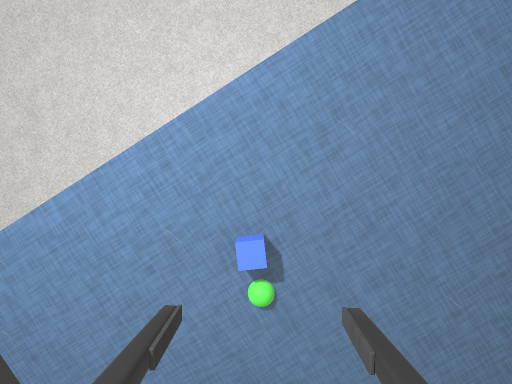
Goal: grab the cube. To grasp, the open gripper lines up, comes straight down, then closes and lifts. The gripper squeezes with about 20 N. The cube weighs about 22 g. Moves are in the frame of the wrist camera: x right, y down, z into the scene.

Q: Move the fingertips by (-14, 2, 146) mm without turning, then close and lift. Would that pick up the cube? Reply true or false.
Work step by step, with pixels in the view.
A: Open fingertips: (205, 254) and (284, 255)
Their height above the table: 36 mm
Way in: clear.
Between the pads: nothing. They close 7 mm short of it.
Answer: false

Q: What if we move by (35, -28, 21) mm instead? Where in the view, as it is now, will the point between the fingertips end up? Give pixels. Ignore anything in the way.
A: (322, 247)

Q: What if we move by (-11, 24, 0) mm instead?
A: (239, 363)
